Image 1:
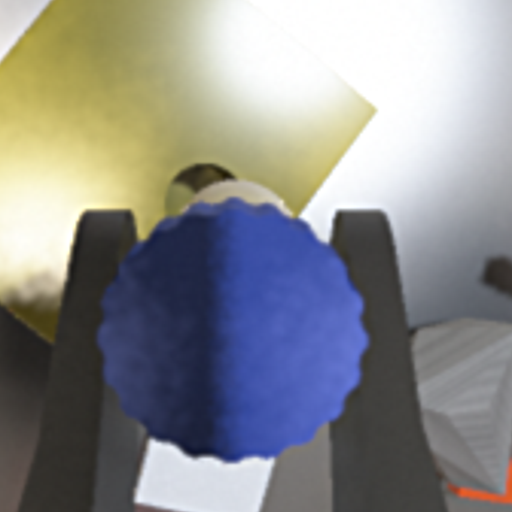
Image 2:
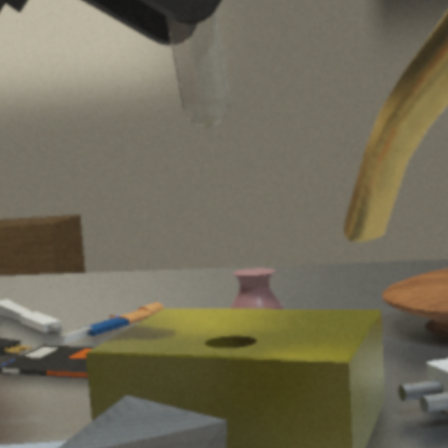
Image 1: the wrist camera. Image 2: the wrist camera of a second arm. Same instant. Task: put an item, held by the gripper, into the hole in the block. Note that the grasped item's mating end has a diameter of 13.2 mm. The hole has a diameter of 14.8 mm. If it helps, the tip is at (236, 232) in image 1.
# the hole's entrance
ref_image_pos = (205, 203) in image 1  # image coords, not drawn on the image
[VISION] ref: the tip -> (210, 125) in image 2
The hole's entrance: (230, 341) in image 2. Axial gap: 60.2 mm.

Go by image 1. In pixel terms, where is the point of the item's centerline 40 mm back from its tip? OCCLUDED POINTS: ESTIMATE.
(232, 312)
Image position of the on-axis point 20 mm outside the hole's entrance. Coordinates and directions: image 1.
(218, 208)
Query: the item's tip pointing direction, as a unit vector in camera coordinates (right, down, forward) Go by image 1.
[0.00, 0.02, 1.00]
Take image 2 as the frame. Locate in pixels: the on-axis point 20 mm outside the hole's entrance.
(226, 271)
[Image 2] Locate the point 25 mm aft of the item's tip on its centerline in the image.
(194, 35)
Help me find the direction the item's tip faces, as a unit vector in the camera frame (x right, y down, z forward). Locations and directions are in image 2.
[0.18, 0.98, 0.01]
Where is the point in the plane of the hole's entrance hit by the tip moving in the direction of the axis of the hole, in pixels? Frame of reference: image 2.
(224, 340)
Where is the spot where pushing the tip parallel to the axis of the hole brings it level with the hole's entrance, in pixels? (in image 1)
(188, 207)
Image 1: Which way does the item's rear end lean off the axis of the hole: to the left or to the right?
left
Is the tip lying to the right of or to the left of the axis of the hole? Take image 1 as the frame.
left
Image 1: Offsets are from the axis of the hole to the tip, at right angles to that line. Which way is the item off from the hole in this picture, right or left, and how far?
Left, 3.1 mm
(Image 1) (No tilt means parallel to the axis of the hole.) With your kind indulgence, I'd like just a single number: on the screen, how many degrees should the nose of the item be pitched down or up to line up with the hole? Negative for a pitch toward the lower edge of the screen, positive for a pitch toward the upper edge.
-3.7°
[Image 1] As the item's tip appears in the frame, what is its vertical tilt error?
Tip tilted up
